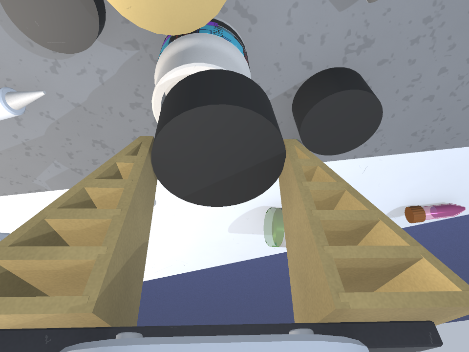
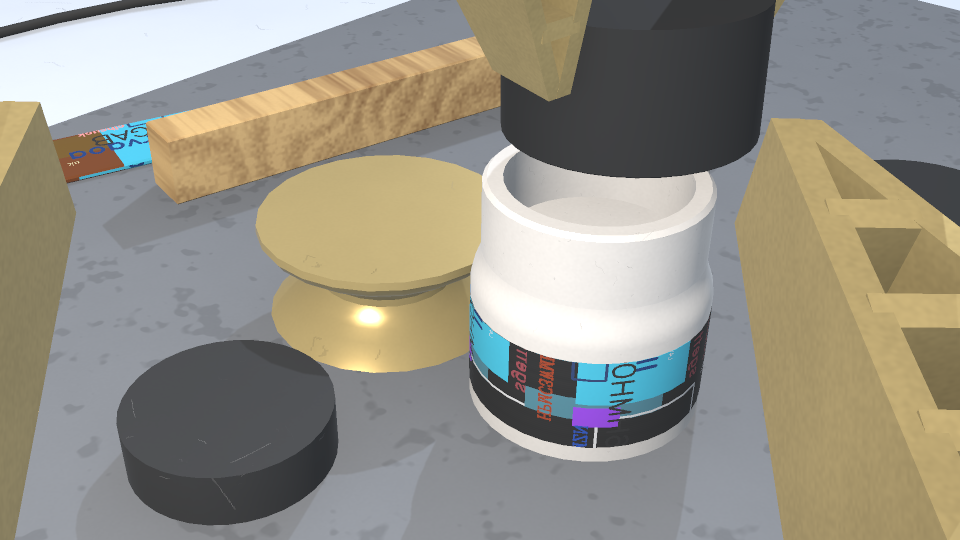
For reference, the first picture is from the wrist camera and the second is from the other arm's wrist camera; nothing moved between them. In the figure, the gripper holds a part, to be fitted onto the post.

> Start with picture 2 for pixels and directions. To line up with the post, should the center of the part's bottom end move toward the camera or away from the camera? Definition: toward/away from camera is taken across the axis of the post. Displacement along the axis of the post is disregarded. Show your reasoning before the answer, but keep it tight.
Picture 2: leading end at [628, 125], post at [599, 177]
Picture 1: leading end at [217, 124], post at [202, 112]
Let g be the gap along the axis, d the offset away from picture 2's camera, and s the offset to the right in picture 2
s ≈ 5.1 mm
In picture 2 it looks 11.0 mm out along the axis: 0.88 g + 0.47 d - 0.01 s = 11.0
In picture 1 it looks 5.1 mm out along the axis: 0.57 g - 0.6 d + 0.56 s = 5.1
Solving: g = 9.7 mm, d = 5.4 mm
Final answer: toward
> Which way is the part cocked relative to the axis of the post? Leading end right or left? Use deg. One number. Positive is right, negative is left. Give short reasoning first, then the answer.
Leading end at [628, 125]
20 mm back along its center line: [634, 30]
If it were straight, that would be at [637, 32]
The difference has a component of 3.1 px left
At about 5.13 px/mm, that's 3.1 / 5.13 = 0.6 mm
Its rear end leans asin(0.6 / 20) = 2° that way, so its leading end points right
Final answer: 2
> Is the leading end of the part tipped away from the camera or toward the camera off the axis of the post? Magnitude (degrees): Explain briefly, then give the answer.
If it were straight, the part would be seen about 65° from end-on
It's seen about 68° from end-on
Its rear end leans 68 - 65 = 3° away from the camera, so its leading end points toward the camera
Final answer: toward, 3 deg
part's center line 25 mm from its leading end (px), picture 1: [219, 159]
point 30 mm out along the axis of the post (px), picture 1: [200, 153]
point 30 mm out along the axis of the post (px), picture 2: [610, 39]
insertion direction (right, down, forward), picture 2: [-0.01, 0.84, 0.54]
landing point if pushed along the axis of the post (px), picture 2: [624, 167]
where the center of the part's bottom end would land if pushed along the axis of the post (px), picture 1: [217, 112]
